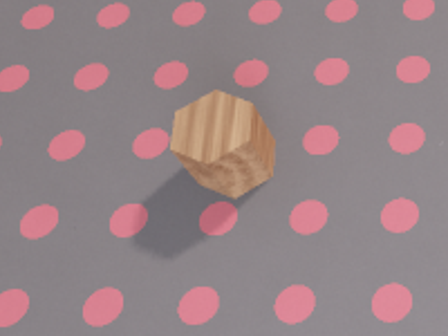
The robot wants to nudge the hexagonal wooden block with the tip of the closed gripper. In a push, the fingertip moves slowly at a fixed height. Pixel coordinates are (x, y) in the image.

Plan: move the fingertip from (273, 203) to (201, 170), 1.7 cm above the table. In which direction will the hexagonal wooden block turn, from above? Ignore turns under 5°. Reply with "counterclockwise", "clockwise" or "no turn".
clockwise
